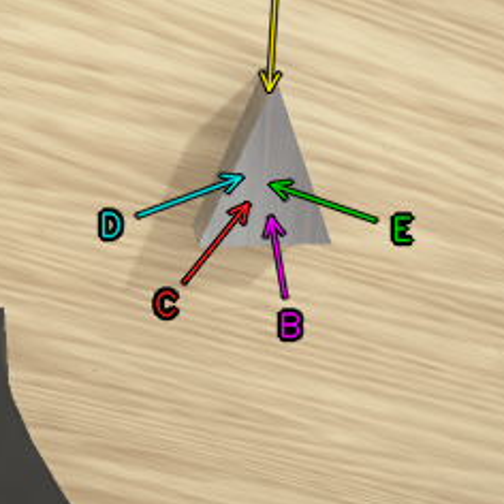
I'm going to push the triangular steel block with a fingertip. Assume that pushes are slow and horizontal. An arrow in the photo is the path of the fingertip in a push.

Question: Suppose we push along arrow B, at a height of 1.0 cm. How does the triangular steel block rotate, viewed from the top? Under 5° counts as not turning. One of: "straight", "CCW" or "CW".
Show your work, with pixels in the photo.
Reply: The push goes from (284, 296) to (271, 218).
In the photo, it goes mostly up.
The center of mass is at (263, 183).
The push's line passes through the center of mass.
Pushing up, through the center of mass, slides it with almost no turn.
Answer: straight
